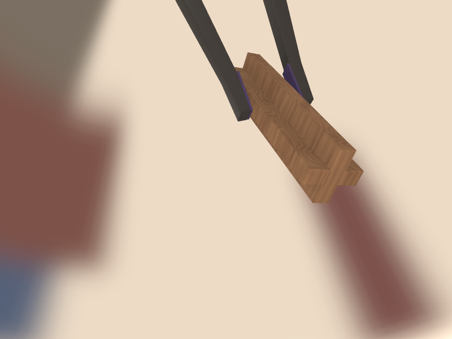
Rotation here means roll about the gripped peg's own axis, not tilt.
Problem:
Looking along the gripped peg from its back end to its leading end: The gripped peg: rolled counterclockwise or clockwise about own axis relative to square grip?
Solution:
counterclockwise
